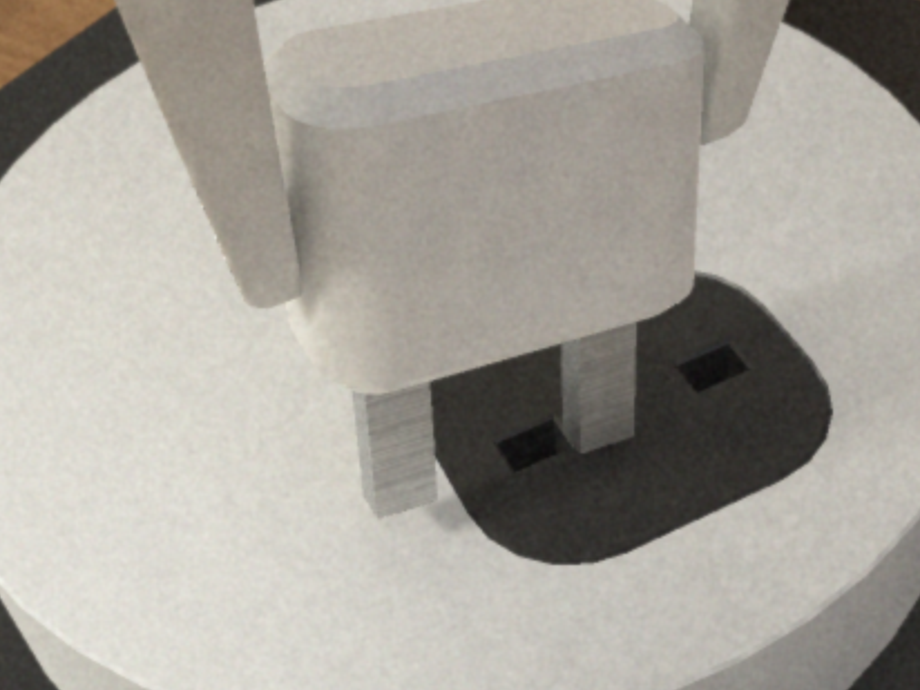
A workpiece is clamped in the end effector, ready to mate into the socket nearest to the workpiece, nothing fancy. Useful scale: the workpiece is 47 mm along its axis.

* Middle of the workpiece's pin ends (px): (502, 469)
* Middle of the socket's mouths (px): (625, 403)
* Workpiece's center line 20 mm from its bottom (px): (496, 302)
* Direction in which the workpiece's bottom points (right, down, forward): [0.00, 0.85, 0.52]
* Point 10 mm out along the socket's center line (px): (624, 340)
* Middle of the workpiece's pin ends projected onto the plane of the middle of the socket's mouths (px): (504, 483)
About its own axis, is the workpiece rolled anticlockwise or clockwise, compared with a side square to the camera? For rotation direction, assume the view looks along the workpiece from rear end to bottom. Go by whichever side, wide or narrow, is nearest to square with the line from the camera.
Anticlockwise
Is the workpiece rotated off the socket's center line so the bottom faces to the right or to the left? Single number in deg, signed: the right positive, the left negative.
-3
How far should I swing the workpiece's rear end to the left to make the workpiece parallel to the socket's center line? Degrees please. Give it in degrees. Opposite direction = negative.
3
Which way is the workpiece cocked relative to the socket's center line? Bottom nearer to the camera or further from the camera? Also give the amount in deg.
14° nearer
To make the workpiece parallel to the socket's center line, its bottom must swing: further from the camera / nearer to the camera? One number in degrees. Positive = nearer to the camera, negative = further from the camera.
-14
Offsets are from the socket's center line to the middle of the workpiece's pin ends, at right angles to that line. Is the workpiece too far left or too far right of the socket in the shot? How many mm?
Left, 13.3 mm
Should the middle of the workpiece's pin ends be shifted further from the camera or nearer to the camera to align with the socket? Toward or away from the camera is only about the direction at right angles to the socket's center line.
Further
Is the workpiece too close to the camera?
Yes.
